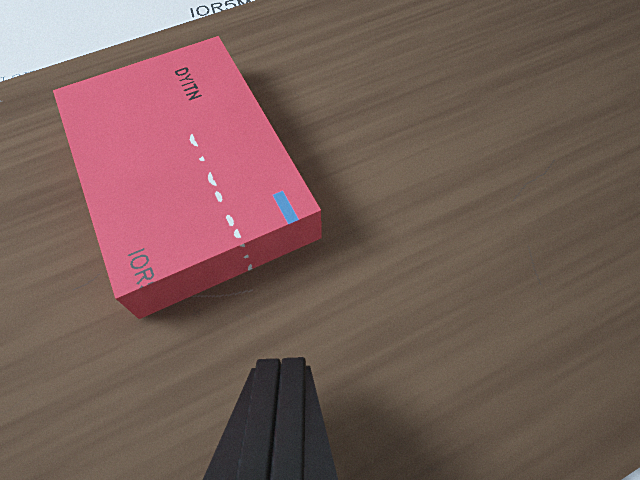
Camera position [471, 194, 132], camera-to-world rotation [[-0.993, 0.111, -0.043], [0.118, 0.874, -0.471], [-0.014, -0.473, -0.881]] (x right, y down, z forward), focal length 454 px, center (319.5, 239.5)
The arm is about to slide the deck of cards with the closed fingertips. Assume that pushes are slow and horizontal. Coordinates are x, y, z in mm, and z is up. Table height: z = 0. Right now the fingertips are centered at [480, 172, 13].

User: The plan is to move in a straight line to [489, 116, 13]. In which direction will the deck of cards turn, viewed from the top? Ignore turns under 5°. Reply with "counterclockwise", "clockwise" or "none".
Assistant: counterclockwise

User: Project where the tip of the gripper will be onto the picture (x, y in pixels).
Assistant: [239, 207]

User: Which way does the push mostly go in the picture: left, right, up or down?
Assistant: up
